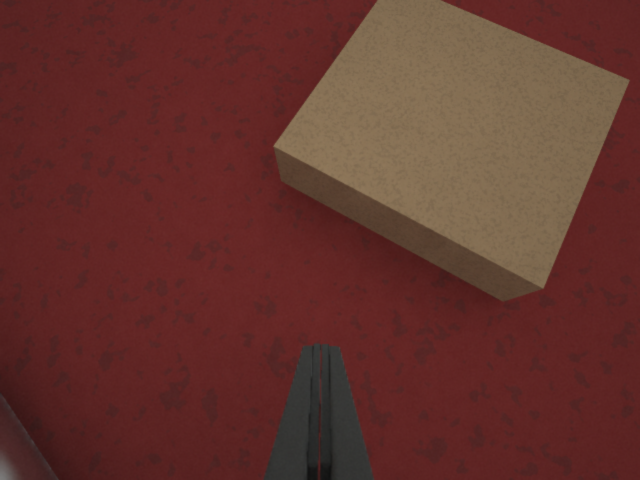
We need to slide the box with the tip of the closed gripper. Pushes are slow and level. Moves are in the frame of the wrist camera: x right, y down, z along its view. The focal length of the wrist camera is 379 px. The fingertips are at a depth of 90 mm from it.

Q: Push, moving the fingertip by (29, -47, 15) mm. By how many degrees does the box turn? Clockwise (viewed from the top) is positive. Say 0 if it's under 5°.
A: 0
